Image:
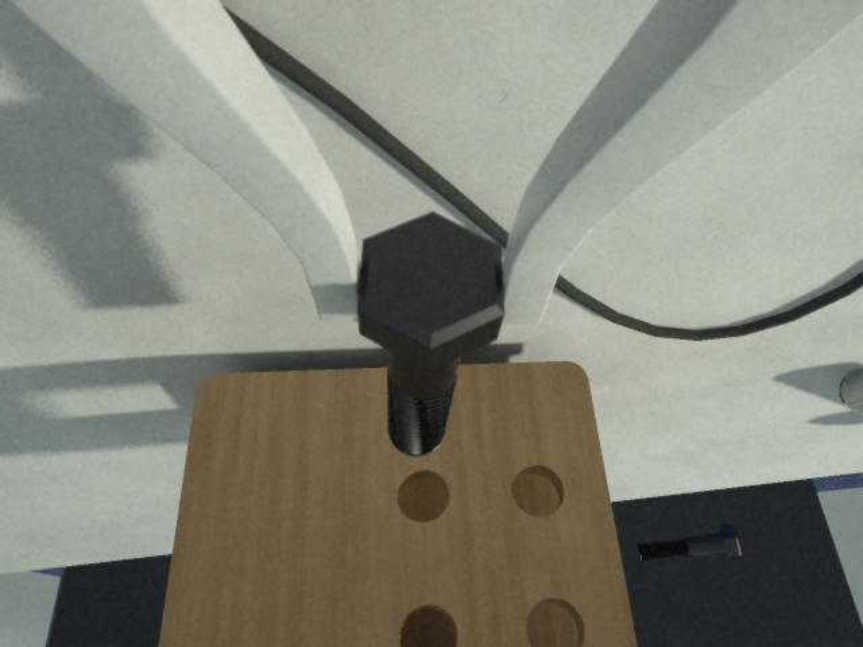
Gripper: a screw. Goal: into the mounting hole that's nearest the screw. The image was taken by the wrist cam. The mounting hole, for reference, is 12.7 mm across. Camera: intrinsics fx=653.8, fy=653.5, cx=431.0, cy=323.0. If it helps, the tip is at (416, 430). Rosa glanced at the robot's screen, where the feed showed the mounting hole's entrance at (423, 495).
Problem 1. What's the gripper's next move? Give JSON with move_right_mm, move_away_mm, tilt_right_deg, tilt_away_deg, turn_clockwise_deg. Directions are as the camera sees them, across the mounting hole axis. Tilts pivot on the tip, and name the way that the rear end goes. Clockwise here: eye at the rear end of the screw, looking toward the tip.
{"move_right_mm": 1.3, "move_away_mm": -5.6, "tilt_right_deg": -3, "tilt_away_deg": 0, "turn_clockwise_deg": 0}
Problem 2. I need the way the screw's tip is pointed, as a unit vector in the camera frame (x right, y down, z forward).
[-0.06, 0.50, 0.87]
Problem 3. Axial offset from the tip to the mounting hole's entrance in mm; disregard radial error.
28.8 mm
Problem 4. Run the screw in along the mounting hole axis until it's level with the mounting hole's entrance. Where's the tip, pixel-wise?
(417, 472)
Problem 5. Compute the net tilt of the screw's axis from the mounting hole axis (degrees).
3
